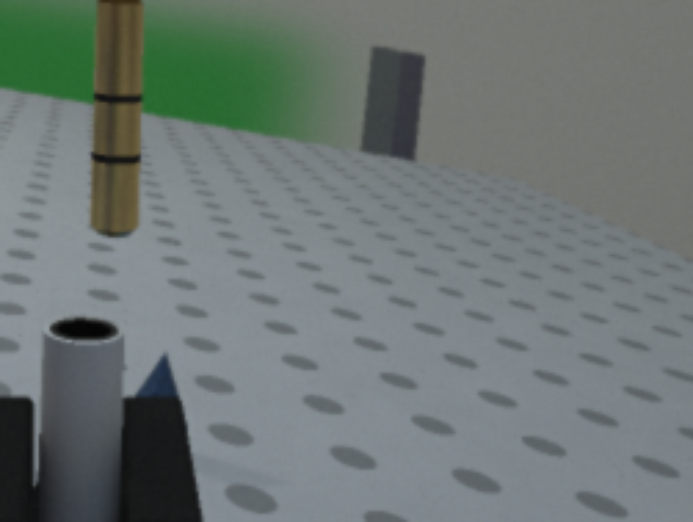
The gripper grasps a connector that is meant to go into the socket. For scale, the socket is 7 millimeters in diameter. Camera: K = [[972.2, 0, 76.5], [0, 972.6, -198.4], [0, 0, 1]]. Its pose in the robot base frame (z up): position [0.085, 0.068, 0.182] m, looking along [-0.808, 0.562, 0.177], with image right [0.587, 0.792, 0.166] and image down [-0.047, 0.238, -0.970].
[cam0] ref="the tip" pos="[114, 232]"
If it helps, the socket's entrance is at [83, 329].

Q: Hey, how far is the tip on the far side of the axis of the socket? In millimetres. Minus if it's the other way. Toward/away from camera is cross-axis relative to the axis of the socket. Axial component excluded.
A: -0.9
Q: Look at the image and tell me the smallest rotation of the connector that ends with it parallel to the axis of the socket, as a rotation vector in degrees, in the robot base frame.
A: [-1, -2, 0]
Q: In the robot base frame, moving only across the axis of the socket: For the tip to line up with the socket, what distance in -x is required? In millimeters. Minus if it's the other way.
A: +2.9
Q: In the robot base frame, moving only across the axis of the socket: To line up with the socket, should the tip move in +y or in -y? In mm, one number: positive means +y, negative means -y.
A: -2.2
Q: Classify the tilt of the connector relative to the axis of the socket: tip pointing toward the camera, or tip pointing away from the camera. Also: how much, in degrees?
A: Away, 2.1°
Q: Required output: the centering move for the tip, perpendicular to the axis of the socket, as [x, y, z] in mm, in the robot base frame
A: [-2.9, -2.2, -0.5]
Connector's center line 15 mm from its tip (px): [117, 111]
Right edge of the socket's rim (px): [111, 330]
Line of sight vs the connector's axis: 75.5°
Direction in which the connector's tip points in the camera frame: [-0.04, 0.99, -0.16]
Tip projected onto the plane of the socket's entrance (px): [111, 333]
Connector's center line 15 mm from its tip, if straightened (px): [116, 111]
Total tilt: 2.1°
